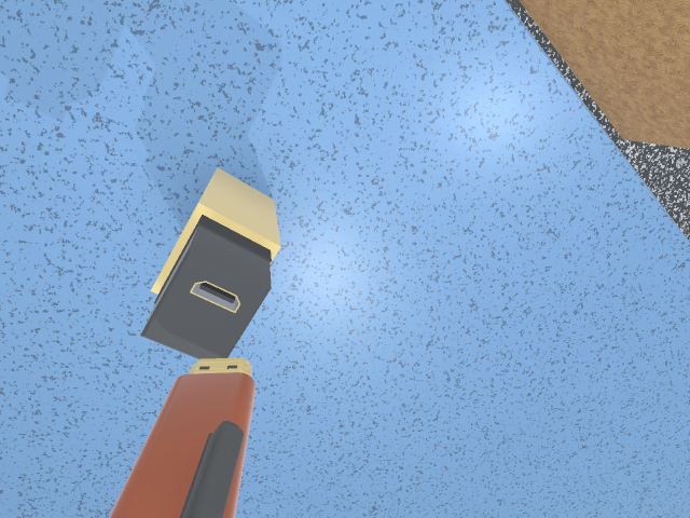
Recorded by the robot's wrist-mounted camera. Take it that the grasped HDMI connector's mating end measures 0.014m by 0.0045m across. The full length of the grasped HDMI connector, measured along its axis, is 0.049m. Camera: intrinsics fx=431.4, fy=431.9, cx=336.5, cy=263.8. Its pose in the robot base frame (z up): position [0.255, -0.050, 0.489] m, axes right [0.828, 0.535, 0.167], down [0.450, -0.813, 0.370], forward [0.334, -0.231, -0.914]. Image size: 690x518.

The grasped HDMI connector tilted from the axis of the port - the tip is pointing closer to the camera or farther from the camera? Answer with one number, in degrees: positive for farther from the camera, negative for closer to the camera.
3
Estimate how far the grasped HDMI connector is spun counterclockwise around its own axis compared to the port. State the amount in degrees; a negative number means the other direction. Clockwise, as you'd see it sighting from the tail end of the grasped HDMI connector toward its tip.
32
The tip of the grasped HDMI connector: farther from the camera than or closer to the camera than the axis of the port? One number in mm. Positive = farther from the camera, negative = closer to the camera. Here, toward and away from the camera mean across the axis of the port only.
1.5
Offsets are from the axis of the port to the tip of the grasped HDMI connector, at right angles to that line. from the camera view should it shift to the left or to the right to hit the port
to the left
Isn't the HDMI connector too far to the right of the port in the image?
Yes
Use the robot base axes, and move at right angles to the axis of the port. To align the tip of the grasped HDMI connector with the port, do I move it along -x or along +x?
-x
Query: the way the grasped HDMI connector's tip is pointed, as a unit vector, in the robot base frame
[0.11, -0.01, -0.99]
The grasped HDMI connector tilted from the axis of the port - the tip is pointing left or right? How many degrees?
right, 6°
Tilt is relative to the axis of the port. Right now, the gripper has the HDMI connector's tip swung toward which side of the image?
Right
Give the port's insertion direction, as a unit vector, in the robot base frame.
[0.00, 0.00, -1.00]
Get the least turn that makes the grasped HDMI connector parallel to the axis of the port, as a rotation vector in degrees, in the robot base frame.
[1, 6, 0]
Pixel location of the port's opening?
[217, 295]
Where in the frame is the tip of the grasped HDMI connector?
[222, 366]
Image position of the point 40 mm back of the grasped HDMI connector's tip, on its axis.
[177, 508]
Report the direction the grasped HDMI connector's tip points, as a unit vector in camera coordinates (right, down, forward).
[-0.08, -0.31, 0.95]
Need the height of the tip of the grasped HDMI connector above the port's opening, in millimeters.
34.1 mm
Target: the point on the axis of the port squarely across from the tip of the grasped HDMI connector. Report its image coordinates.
[204, 359]
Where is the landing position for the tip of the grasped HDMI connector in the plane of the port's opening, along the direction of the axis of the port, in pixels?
[230, 301]
